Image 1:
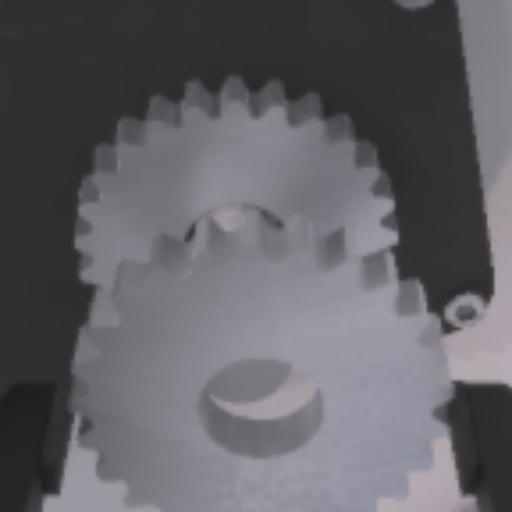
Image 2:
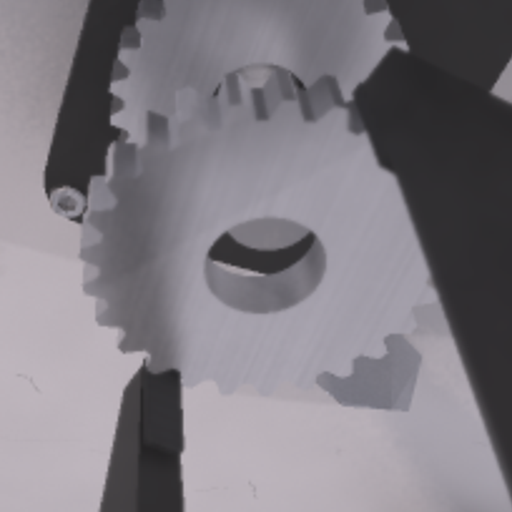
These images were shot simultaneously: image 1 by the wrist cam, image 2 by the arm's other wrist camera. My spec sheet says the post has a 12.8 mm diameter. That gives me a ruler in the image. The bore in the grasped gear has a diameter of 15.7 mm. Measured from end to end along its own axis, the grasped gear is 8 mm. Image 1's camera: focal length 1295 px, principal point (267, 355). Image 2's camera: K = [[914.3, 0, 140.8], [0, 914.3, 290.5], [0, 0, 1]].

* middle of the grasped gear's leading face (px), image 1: (261, 372)
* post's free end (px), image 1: (241, 365)
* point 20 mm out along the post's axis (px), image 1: (245, 470)
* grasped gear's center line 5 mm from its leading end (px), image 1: (261, 395)
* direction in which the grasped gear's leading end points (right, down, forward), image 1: [0.00, -0.58, 0.82]
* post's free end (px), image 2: (269, 212)
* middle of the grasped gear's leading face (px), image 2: (258, 231)
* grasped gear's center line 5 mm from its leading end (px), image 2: (262, 253)
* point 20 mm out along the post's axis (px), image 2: (279, 312)
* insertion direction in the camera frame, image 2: [0.05, -0.65, 0.76]
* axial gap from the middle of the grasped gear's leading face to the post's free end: 1.4 mm
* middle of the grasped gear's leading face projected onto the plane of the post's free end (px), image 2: (258, 225)
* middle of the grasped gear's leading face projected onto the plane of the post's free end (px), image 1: (261, 365)
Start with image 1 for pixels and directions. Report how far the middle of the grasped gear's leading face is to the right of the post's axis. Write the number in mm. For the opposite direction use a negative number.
2.5
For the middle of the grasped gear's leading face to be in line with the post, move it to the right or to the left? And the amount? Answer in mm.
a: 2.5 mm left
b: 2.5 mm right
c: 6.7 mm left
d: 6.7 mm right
a
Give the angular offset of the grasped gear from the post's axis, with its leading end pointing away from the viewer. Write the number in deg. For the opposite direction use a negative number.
2
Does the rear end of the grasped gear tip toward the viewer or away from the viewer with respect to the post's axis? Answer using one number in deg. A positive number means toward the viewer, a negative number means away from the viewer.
2
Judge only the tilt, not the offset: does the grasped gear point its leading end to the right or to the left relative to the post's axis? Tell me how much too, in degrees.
right, 2°
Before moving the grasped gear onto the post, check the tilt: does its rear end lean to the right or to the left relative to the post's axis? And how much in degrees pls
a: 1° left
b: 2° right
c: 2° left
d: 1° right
c
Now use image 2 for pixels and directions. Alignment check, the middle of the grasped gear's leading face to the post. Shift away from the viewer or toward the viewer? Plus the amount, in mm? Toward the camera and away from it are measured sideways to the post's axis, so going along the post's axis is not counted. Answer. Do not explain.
toward, 1.9 mm
